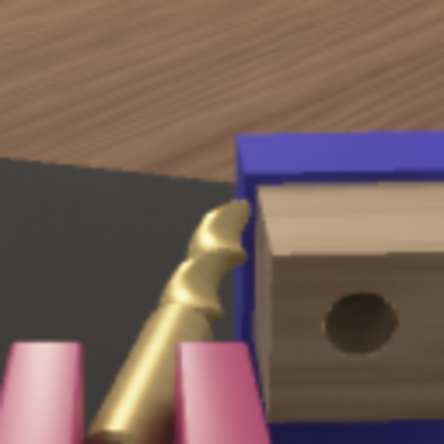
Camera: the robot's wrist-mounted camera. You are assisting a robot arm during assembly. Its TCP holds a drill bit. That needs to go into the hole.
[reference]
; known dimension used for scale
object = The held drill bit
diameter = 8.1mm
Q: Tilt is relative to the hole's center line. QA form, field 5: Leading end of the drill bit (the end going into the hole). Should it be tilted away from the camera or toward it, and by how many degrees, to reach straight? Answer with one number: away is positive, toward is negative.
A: -7°
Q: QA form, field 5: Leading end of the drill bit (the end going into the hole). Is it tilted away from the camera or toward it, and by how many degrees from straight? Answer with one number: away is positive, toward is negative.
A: 7°
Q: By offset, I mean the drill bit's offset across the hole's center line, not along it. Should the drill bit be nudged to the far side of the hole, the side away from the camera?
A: Yes
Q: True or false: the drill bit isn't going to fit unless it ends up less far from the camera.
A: False
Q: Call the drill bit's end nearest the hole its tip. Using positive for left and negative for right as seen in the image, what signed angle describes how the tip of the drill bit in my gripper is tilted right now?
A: -11°
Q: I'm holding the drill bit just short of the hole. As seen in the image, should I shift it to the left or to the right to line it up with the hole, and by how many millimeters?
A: To the right, 15 mm
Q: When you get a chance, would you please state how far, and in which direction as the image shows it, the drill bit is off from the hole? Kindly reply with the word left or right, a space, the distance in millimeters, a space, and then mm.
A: left 15 mm
